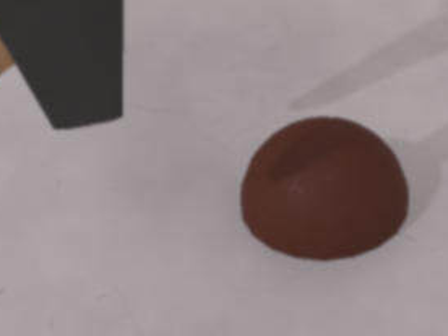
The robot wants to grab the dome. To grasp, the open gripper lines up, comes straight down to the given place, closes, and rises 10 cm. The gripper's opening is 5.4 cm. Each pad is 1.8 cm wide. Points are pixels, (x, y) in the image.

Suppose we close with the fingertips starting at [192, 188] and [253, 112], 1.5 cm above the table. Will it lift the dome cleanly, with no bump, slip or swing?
No.
